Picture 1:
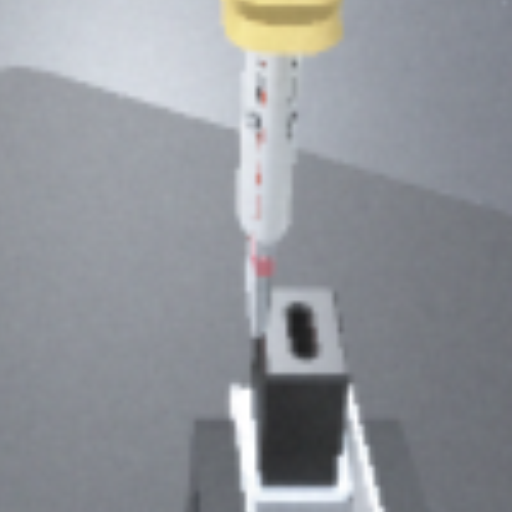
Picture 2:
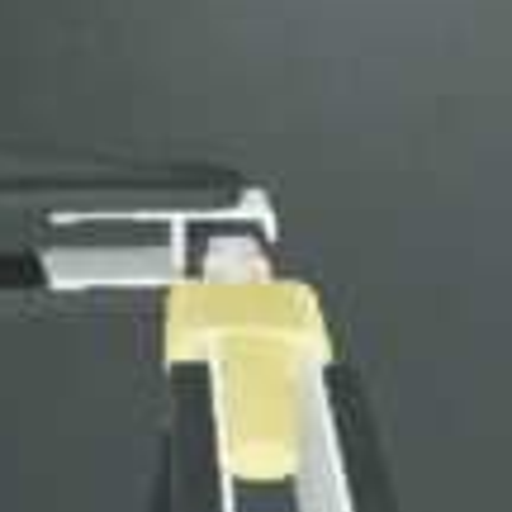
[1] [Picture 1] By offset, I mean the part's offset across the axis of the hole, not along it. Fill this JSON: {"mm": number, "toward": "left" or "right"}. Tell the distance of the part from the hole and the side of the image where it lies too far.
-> {"mm": 4.6, "toward": "left"}
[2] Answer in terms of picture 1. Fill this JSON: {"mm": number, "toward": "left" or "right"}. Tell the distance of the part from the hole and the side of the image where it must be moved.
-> {"mm": 4.6, "toward": "right"}
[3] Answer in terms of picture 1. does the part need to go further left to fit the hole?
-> no
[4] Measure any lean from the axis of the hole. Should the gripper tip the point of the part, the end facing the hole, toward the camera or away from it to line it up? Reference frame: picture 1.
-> Toward the camera
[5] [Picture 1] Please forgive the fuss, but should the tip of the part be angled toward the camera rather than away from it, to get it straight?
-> Yes
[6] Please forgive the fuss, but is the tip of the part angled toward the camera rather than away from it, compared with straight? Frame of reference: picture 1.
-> No
